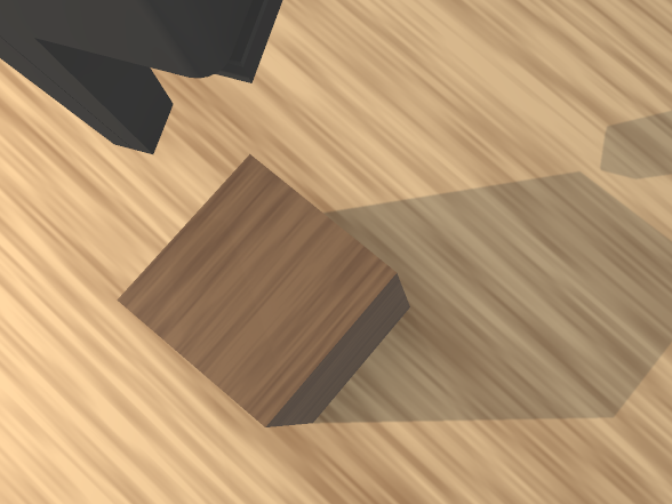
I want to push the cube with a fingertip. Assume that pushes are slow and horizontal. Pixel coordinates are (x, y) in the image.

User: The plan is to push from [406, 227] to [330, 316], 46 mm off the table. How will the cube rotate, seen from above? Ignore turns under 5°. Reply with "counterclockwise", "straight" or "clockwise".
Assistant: clockwise
